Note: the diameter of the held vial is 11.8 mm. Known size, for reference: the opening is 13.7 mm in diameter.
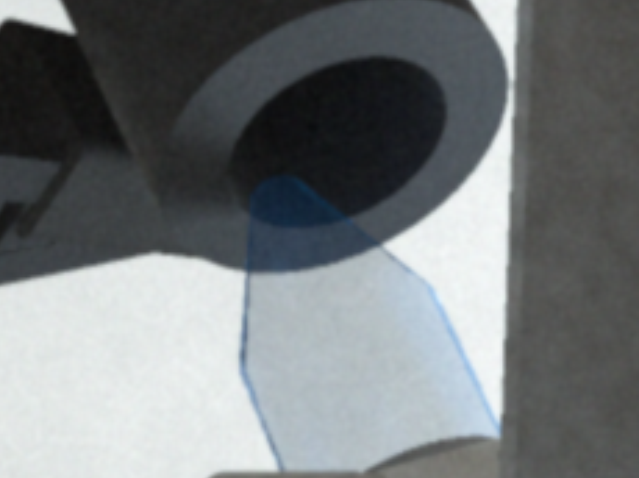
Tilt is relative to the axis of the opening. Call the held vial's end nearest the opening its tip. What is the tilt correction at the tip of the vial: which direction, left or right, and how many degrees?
Left, 3°
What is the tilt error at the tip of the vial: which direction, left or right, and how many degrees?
Right, 3°
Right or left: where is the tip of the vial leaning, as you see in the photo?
right
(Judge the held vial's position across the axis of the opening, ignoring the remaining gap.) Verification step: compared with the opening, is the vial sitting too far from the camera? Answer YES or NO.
YES
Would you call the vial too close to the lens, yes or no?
No
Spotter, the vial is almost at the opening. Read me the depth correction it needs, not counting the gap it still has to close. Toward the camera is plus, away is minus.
+0.7 mm
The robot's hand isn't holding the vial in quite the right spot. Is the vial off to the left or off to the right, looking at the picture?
It's off to the left.
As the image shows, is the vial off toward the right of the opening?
No
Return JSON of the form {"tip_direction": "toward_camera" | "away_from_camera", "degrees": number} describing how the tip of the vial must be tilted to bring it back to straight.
{"tip_direction": "away_from_camera", "degrees": 2}
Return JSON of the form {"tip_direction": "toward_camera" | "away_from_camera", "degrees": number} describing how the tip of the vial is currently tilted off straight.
{"tip_direction": "toward_camera", "degrees": 2}
